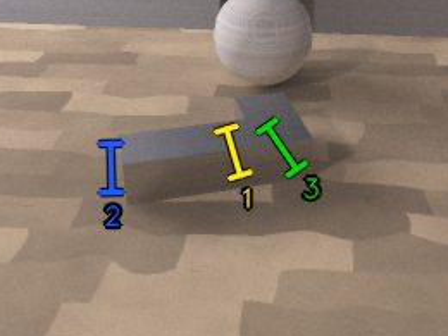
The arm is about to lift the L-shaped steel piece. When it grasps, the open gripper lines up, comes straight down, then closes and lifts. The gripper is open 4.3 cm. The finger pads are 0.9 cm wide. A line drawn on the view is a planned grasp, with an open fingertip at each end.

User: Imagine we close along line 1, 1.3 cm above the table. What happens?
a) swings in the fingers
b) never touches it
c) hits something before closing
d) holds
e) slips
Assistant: d
